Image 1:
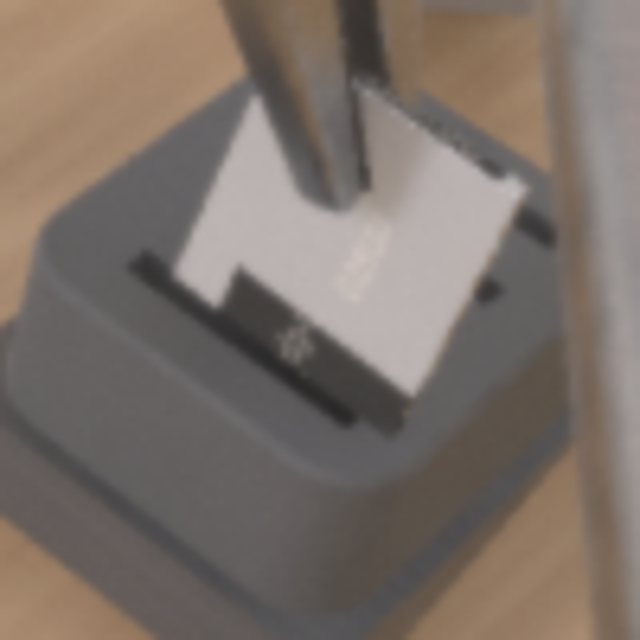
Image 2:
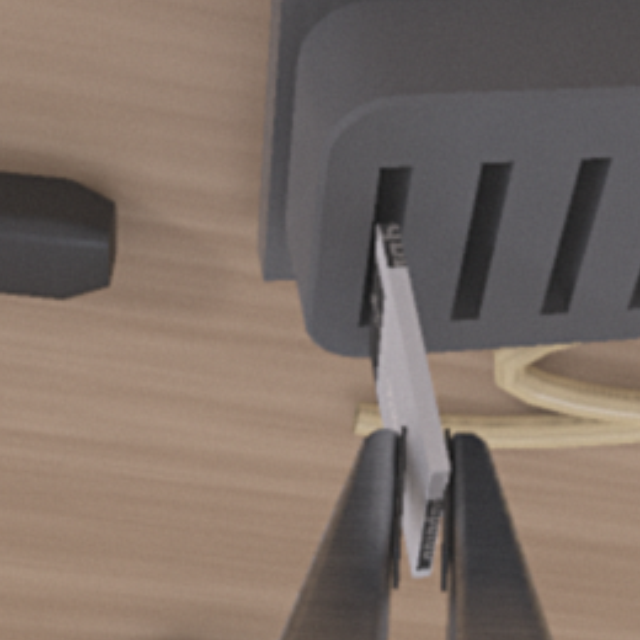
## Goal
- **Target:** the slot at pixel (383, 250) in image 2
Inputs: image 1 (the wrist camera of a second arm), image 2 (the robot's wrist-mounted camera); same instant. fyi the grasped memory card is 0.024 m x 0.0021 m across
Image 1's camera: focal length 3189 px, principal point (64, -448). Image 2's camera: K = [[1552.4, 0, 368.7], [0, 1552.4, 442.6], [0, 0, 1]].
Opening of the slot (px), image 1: (244, 337)
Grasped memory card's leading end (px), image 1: (285, 351)
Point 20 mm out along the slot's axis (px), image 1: (293, 173)
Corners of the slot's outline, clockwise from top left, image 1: (123, 267), (147, 249), (370, 409), (346, 430)
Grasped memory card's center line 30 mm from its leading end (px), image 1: (397, 123)
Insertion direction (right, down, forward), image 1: [-0.19, 0.84, 0.51]
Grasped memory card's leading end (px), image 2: (381, 287)
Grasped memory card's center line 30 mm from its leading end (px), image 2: (427, 511)
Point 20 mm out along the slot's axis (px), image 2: (417, 382)
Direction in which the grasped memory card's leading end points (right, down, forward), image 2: [-0.16, -0.85, 0.50]
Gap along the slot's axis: 1.8 mm
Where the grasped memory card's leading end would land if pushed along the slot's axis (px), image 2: (379, 277)
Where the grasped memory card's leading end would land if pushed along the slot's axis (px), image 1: (281, 365)
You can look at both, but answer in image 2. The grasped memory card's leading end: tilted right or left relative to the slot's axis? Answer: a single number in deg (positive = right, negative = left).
+2
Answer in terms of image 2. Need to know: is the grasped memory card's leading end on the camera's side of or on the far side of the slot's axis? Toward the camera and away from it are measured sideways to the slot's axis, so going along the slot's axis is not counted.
Far side
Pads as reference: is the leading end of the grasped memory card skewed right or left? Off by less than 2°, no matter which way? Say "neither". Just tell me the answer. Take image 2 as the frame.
Left
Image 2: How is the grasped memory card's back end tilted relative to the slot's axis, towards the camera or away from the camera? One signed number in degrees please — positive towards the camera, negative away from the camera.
-7
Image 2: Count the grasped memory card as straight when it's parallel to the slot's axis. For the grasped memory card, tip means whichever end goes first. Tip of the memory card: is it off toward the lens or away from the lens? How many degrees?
Toward the lens, 7°
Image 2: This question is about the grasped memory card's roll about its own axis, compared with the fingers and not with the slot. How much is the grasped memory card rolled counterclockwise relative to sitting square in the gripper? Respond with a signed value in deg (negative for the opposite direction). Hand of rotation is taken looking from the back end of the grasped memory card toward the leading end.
-3
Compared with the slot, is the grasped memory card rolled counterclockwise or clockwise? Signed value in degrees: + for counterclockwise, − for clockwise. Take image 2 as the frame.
+4
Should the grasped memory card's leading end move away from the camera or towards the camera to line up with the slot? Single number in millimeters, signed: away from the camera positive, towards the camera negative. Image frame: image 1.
+1.9
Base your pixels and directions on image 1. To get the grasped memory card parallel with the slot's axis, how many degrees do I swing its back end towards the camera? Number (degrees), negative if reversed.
-3
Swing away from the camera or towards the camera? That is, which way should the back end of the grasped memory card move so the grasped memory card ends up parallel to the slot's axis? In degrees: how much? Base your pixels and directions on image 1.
Away, 3°
